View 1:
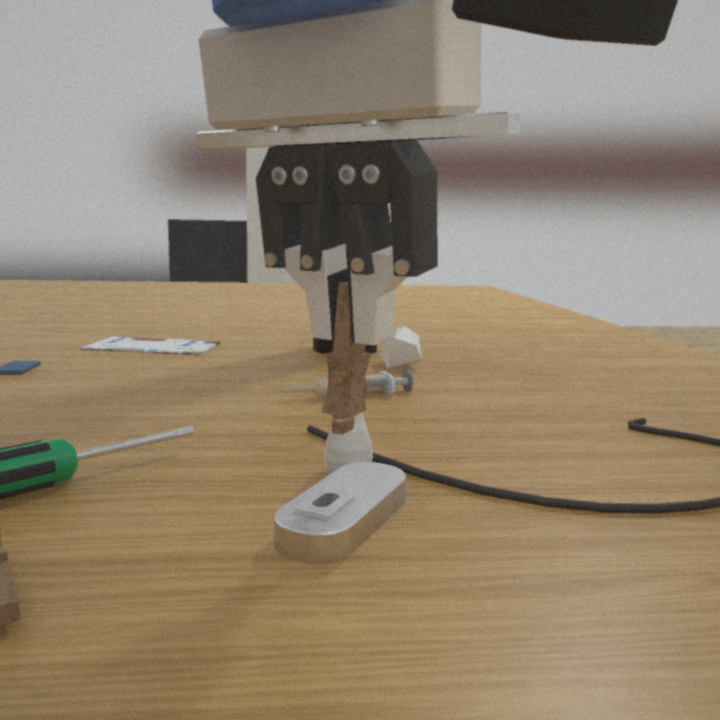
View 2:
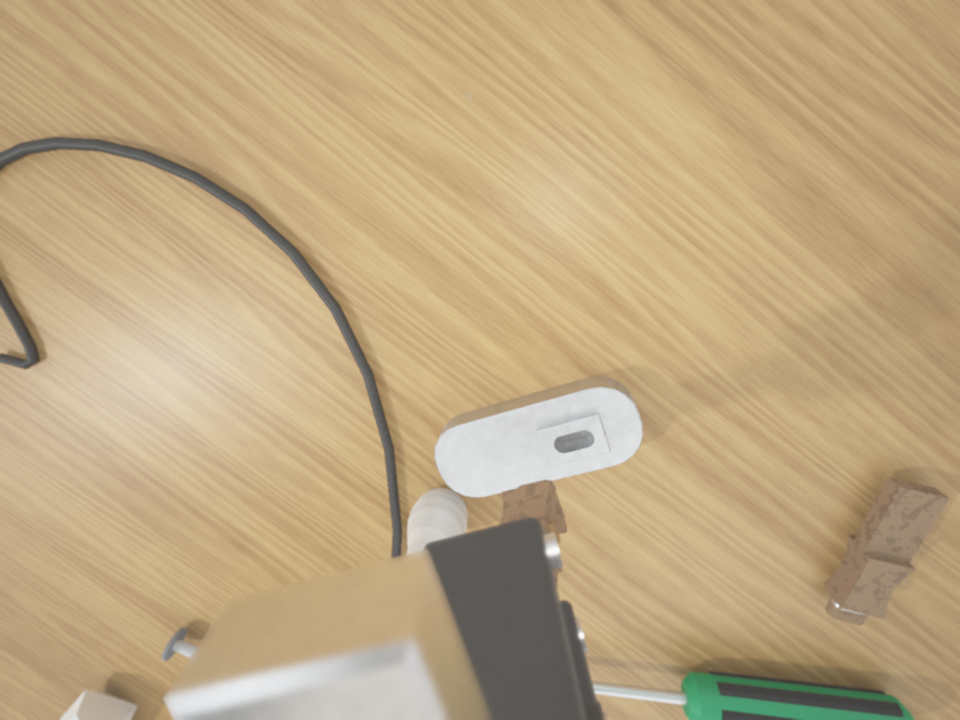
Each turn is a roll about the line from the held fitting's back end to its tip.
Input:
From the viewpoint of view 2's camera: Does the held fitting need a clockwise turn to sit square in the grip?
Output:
yes
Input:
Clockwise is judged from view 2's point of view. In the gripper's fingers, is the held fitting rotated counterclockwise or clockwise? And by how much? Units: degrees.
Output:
counterclockwise, 5°
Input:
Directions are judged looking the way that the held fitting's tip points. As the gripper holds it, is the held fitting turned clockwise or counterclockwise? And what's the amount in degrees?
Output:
counterclockwise, 5°
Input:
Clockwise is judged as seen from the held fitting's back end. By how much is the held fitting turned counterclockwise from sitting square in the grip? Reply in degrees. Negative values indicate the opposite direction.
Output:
5
